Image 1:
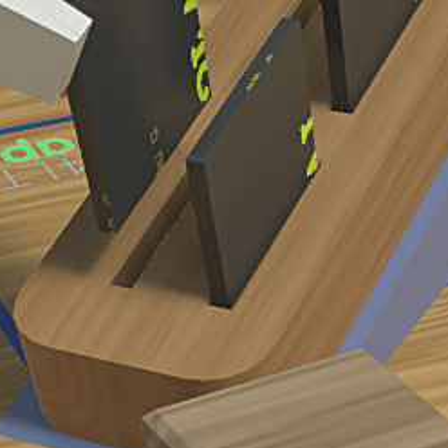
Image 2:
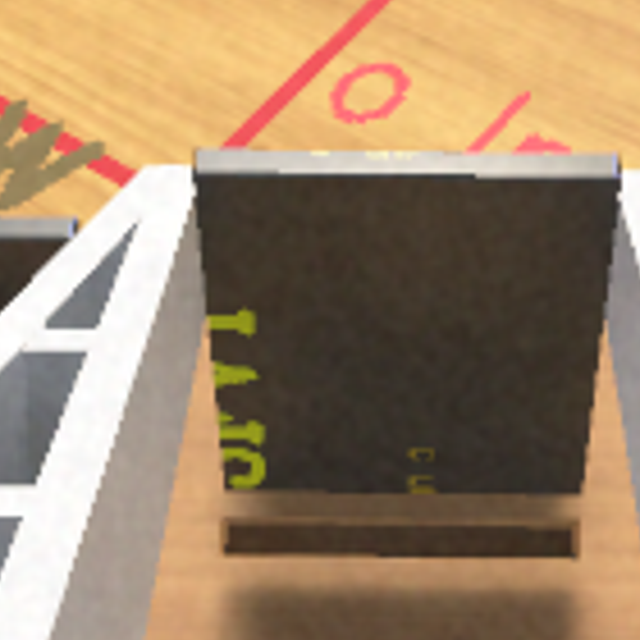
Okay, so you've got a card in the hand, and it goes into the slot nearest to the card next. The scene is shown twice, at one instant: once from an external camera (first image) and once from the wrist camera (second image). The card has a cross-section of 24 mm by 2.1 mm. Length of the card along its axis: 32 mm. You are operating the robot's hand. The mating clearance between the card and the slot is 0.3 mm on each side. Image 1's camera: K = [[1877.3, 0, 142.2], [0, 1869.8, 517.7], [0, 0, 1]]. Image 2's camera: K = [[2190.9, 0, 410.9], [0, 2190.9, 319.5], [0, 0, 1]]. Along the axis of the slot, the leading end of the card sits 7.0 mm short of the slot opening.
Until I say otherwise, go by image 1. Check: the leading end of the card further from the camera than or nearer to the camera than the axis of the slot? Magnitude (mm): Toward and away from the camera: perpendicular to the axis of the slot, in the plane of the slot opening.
0 mm
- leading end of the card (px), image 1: (157, 163)
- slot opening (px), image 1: (168, 211)
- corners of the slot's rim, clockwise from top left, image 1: (203, 141), (224, 145), (130, 286), (109, 281)
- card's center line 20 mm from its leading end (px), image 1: (126, 7)
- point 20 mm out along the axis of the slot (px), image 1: (139, 63)
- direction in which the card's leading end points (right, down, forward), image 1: [0.16, 0.65, 0.75]
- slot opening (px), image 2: (400, 537)
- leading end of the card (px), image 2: (403, 482)
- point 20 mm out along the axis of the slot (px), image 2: (401, 366)
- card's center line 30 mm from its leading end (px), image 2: (407, 186)
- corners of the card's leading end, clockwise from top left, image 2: (227, 467), (580, 471), (582, 497), (225, 493)
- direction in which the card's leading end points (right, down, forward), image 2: [-0.01, 0.62, 0.79]
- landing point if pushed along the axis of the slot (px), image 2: (403, 538)
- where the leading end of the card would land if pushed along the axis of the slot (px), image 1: (167, 212)

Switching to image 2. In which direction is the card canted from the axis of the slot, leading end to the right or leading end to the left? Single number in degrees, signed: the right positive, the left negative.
0
